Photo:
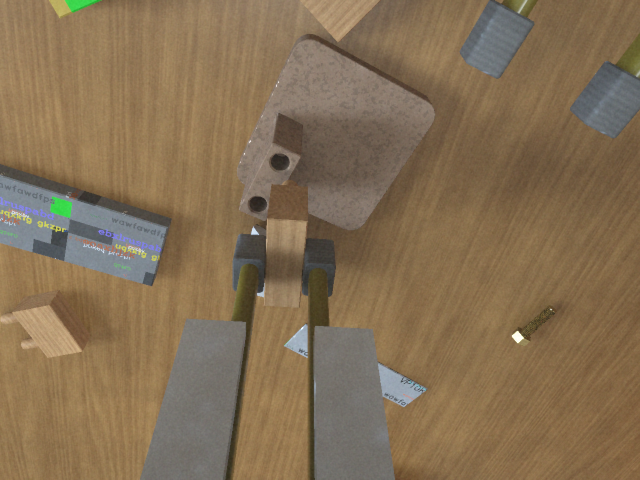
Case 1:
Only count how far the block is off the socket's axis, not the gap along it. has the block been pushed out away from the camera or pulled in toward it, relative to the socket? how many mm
pushed out away from the camera, 8.8 mm

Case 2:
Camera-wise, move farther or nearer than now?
Nearer

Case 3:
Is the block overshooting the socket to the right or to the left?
right

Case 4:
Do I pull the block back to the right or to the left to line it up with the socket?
left

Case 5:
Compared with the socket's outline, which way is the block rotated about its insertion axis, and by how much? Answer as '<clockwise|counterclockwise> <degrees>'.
counterclockwise 22.4

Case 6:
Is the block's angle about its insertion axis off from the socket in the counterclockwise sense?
Yes.

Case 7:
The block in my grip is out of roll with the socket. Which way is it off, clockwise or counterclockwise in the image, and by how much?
Counterclockwise, by 22.4°.
